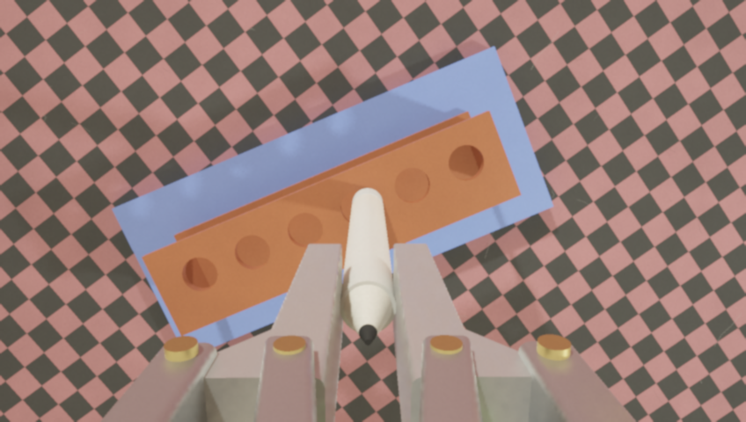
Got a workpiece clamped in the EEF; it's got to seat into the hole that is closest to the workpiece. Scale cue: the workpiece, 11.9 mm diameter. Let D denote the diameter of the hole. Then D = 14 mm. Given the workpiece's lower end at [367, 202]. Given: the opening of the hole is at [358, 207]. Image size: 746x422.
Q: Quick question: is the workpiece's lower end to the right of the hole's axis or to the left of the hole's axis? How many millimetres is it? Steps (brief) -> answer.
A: Leading end at [367, 202], hole at [358, 207]
Gap along the axis ≈ 0.4 mm
Pushed straight in, it lands at [367, 202]
Its miss has a component of 8.9 px to the right
Scale that way ≈ 2.54 px/mm
Offset = 8.9 / 2.54 = 3.5 mm
=> 3.5 mm right

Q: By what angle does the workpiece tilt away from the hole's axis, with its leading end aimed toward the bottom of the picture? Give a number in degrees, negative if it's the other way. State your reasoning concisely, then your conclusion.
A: Leading end at [367, 202]
50 mm back along its center line: [367, 236]
If it were straight, that would be at [371, 227]
The difference has a component of 8.8 px toward the bottom of the picture
At about 3.18 px/mm, that's 8.8 / 3.18 = 2.8 mm
Its tail end leans asin(2.8 / 50) = 3° that way, so its leading end points toward the top of the picture
=> -3

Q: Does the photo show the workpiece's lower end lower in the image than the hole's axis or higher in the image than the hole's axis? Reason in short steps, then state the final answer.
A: Leading end at [367, 202], hole at [358, 207]
Gap along the axis ≈ 0.4 mm
Pushed straight in, it lands at [367, 202]
Its miss has a component of 5.4 px toward the top of the picture
Scale that way ≈ 2.5 px/mm
Offset = 5.4 / 2.5 = 2.2 mm
=> higher

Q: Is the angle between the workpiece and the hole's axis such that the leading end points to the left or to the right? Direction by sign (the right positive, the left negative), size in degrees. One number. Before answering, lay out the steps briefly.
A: Leading end at [367, 202]
50 mm back along its center line: [367, 236]
If it were straight, that would be at [371, 227]
The difference has a component of 4.0 px to the left
At about 3.25 px/mm, that's 4.0 / 3.25 = 1.2 mm
Its tail end leans asin(1.2 / 50) = 1° that way, so its leading end points to the right
=> +1
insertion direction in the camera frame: [-0.03, -0.16, 0.99]
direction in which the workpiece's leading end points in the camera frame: [-0.01, -0.21, 0.98]
